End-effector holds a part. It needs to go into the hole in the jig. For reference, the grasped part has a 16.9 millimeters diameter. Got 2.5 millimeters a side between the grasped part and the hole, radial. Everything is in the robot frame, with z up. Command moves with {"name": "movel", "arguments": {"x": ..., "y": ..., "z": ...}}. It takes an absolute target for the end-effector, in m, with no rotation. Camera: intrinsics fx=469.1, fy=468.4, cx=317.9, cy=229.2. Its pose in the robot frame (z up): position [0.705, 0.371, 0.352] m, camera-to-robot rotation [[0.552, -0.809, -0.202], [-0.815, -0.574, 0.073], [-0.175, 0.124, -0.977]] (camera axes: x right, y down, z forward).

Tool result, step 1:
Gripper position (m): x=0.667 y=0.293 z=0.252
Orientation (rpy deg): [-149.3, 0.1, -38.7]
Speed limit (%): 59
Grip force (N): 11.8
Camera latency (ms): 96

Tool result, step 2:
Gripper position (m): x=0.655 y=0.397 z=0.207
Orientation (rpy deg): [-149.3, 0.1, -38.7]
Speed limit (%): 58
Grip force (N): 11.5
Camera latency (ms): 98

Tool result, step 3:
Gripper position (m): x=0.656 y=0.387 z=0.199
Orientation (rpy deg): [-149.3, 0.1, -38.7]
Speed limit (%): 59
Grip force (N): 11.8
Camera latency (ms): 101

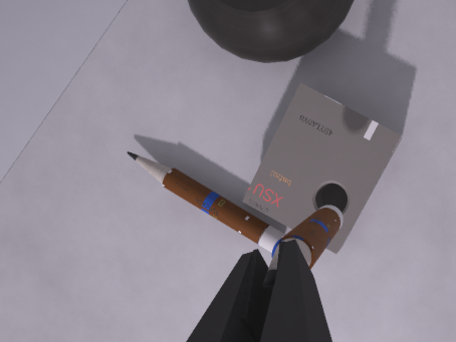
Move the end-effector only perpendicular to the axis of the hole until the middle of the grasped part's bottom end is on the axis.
{"name": "movel", "arguments": {"x": 0.661, "y": 0.396, "z": 0.199}}
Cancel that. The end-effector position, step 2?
x=0.655 y=0.397 z=0.207
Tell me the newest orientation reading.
[-149.3, 0.1, -38.7]
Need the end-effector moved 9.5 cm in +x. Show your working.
Now at x=0.656 y=0.387 z=0.199
Move by x=0.095 y=0.000 z=0.000
x: 0.656 + 0.095 = 0.751
y: 0.387 + 0.000 = 0.387
z: 0.199 + 0.000 = 0.199
Answer: {"name": "movel", "arguments": {"x": 0.751, "y": 0.387, "z": 0.199}}
